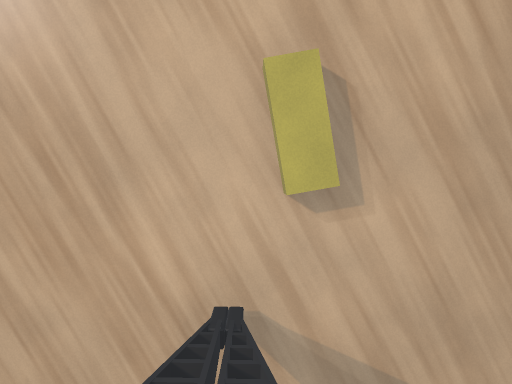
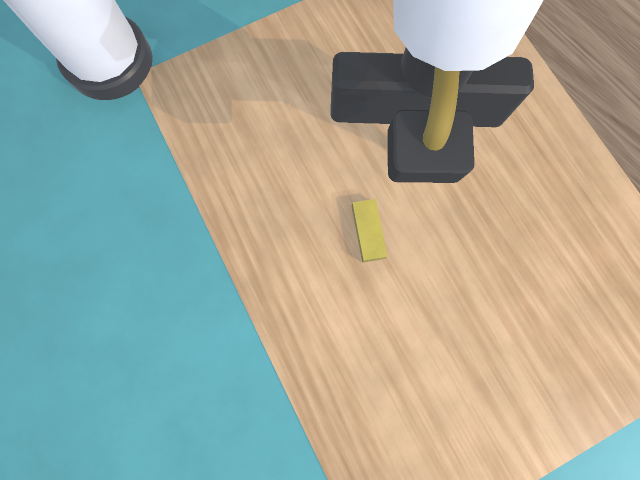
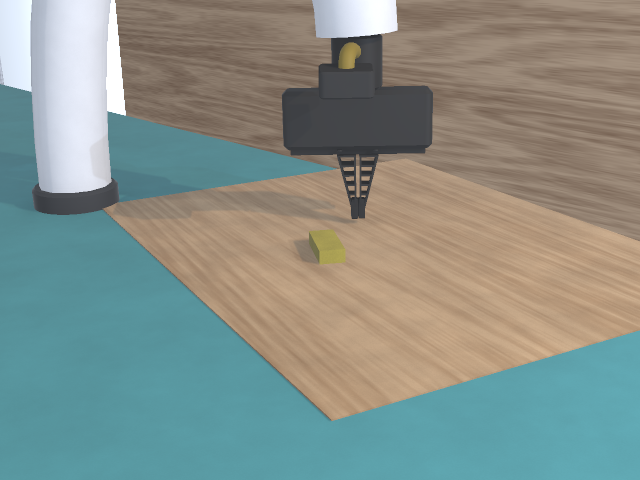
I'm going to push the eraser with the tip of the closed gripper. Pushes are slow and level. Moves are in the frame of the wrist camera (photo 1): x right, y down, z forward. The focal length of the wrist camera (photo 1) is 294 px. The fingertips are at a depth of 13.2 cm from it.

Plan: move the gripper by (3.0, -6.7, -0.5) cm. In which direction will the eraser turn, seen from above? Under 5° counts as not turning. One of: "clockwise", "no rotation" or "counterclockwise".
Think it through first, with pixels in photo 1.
The push goes from (228, 315) to (295, 164).
In photo 1, it goes mostly up.
The center of mass is at (300, 125).
The push's line passes right of the center of mass.
Pushing up, right of the center of mass, turns it counterclockwise.
Answer: counterclockwise
